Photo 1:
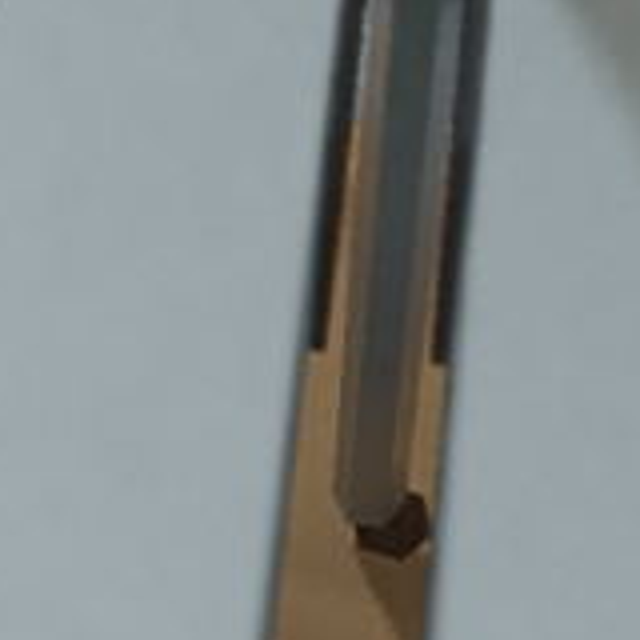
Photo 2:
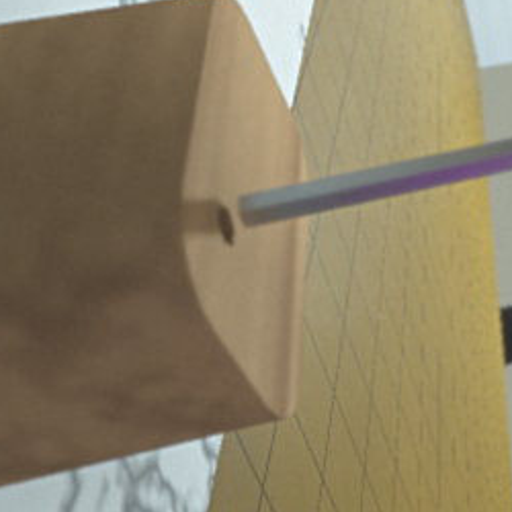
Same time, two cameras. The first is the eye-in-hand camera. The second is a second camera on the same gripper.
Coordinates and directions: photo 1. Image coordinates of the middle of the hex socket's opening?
(391, 521)
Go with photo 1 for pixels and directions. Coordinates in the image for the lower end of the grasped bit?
(368, 498)
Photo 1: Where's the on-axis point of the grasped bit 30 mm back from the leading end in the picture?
(402, 154)
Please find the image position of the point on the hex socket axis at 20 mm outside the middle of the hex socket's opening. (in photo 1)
(419, 299)
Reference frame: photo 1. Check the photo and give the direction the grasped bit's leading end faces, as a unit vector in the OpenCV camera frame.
[-0.04, 0.54, 0.84]
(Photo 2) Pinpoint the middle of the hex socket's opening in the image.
(226, 224)
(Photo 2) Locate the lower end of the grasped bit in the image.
(244, 212)
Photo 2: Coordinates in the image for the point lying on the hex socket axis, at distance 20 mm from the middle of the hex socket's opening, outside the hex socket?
(458, 178)
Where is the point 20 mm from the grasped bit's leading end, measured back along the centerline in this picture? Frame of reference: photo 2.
(470, 163)
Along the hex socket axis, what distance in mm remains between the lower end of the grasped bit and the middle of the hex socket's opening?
1.4 mm
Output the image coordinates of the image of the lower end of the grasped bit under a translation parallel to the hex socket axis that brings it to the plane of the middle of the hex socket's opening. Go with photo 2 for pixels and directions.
(227, 215)
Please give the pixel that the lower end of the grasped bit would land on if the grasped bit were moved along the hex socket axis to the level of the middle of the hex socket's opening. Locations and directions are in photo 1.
(367, 512)
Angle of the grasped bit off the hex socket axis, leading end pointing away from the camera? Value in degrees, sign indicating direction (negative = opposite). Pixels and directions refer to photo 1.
2
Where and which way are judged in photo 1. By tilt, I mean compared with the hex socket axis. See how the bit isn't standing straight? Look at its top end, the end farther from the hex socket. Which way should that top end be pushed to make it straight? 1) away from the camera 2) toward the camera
1
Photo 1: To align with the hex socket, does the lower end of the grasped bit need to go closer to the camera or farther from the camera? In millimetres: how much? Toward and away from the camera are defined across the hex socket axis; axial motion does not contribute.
closer, 0.3 mm
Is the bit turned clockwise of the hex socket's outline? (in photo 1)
No.
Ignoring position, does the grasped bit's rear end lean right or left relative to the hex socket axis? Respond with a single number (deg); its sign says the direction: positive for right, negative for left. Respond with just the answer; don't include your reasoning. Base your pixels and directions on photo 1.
0
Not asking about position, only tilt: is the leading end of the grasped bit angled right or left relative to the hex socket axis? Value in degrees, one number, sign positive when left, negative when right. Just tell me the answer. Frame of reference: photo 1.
0
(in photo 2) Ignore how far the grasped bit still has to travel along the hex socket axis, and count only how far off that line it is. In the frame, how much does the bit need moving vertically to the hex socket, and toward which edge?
0.8 mm, toward the bottom edge
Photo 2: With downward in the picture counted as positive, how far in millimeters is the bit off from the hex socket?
-0.8 mm
